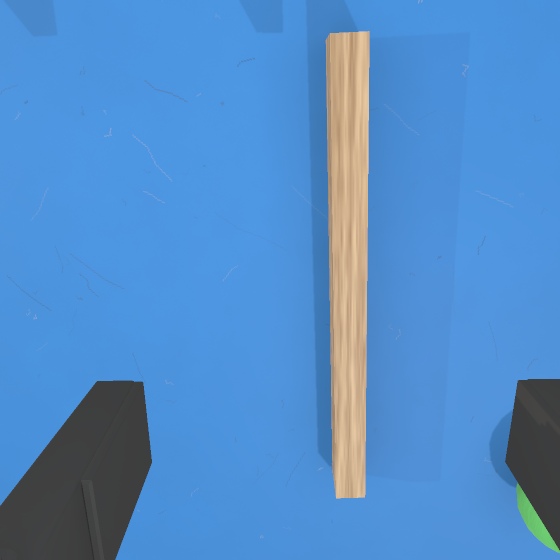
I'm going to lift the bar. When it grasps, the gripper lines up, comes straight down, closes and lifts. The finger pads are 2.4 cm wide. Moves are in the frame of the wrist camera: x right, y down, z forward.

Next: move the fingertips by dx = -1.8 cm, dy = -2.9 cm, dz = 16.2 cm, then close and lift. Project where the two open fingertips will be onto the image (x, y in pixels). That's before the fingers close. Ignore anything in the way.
[190, 292] and [350, 291]

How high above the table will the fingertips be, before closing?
1.5 cm

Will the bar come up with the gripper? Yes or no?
No

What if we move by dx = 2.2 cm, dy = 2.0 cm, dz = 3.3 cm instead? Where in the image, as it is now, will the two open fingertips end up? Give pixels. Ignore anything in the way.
[244, 455] and [533, 454]

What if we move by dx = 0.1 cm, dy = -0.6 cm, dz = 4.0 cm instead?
[182, 369] and [458, 368]

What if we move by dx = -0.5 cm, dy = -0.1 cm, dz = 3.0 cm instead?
[156, 391] and [450, 390]

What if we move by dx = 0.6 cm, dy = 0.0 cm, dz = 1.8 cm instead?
[183, 405] and [501, 404]
